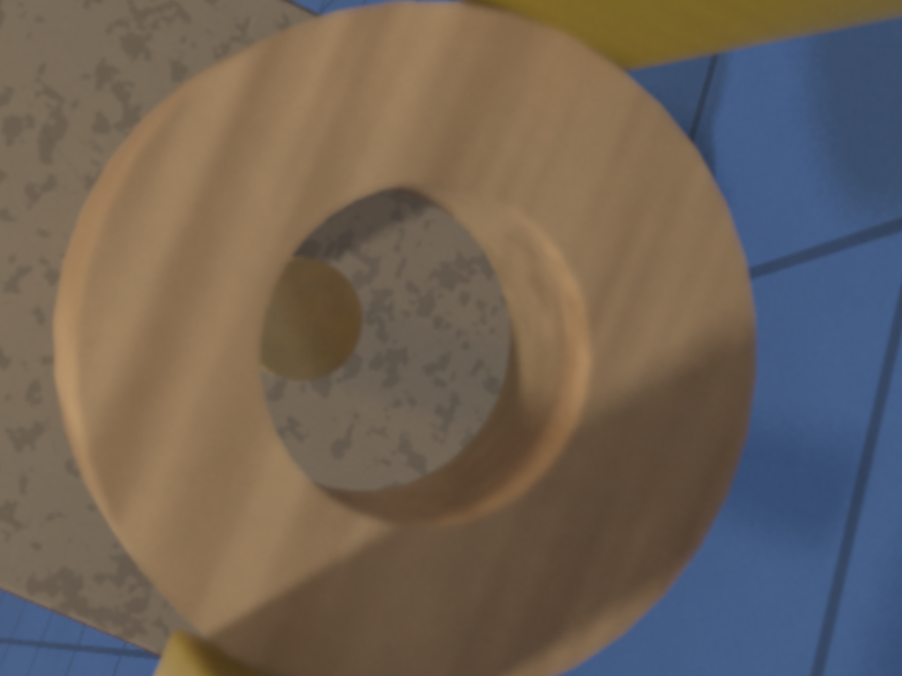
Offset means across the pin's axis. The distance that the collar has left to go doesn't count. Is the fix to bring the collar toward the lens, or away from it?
Toward the lens, 1.0 mm.

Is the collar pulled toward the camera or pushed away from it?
pushed
